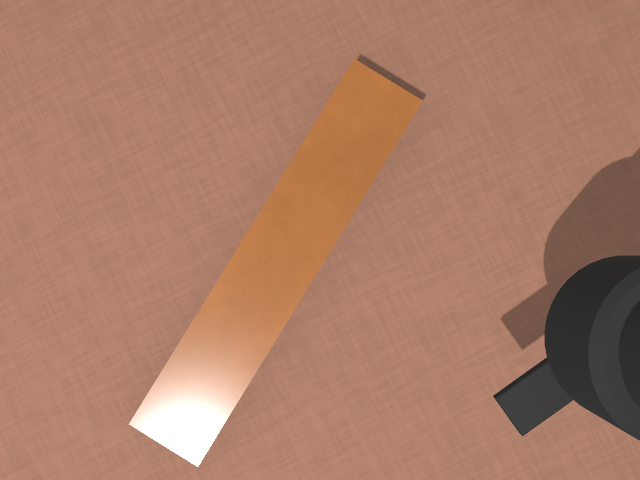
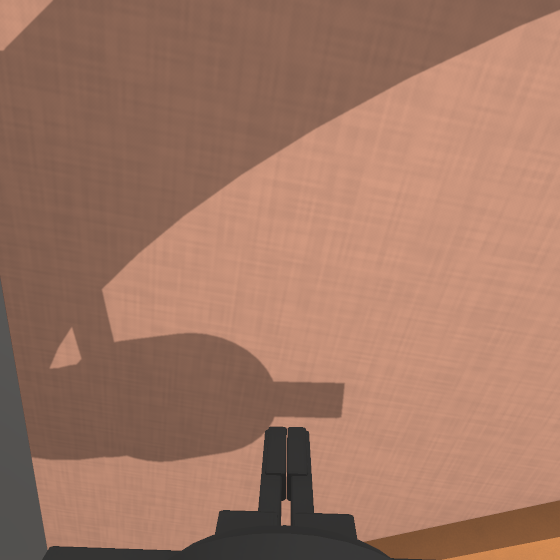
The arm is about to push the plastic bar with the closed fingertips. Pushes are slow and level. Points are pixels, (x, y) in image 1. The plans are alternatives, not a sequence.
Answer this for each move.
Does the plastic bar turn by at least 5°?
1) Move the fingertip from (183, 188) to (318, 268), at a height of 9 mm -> Yes.
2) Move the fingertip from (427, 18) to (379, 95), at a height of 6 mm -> No.
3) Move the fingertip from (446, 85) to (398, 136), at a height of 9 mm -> No.
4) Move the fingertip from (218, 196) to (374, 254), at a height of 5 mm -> Yes.
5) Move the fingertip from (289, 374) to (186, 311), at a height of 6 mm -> Yes.
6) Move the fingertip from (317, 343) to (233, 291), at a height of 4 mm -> Yes.
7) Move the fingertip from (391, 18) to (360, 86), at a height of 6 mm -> No.
